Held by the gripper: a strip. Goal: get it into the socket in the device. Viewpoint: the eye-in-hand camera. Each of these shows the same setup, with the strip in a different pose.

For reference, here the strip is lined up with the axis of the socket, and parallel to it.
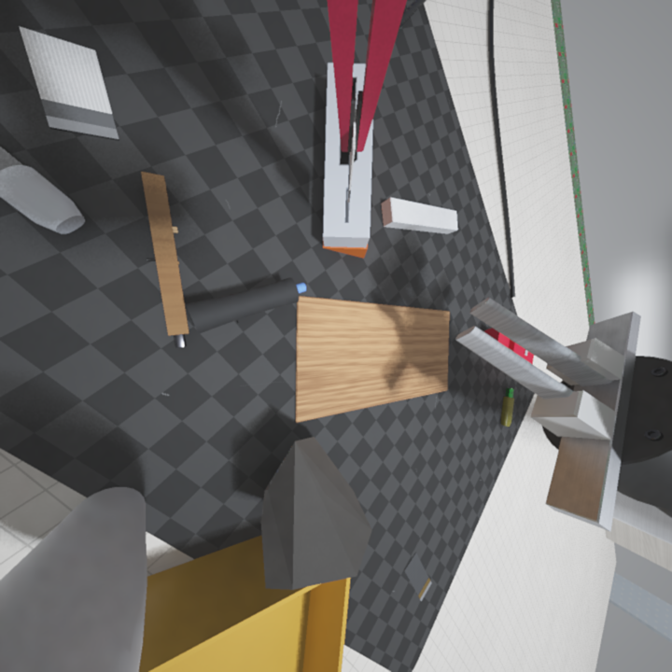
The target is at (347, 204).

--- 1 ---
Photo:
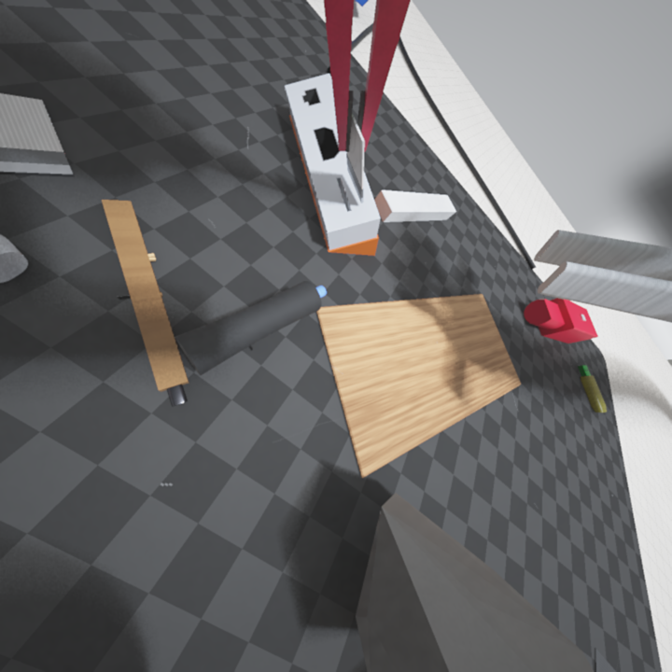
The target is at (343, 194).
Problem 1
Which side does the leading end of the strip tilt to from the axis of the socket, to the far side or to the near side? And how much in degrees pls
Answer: 7 degrees to the far side

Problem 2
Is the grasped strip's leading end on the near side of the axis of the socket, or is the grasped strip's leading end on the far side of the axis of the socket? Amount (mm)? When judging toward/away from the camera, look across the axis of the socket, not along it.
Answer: 1.6 mm to the far side

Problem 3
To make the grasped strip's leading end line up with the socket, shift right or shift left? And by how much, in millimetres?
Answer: 6.0 mm left

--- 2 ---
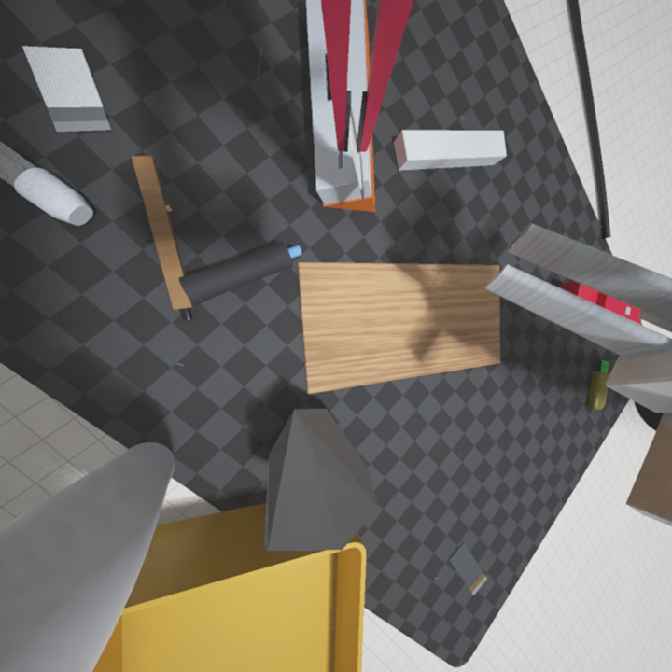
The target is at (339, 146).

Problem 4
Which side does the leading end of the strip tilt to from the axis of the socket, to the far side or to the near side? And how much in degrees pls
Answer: 3 degrees to the near side

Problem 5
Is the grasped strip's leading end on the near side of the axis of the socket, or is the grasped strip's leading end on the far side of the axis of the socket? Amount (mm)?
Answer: 22.6 mm to the near side

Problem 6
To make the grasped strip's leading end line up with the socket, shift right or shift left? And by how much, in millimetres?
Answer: 6.8 mm left

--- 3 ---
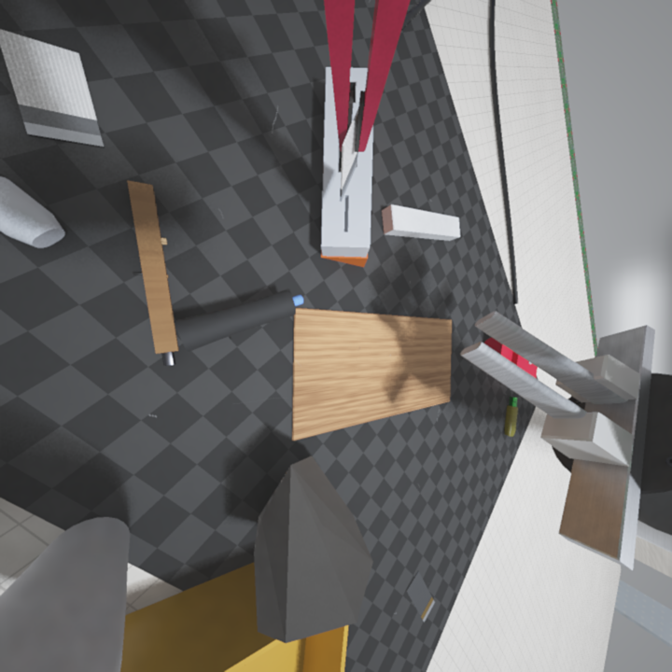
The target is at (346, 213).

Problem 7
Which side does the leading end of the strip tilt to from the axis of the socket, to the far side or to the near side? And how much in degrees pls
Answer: 0 degrees

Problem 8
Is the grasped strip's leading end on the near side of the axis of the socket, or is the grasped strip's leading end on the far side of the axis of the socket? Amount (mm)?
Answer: 7.9 mm to the far side
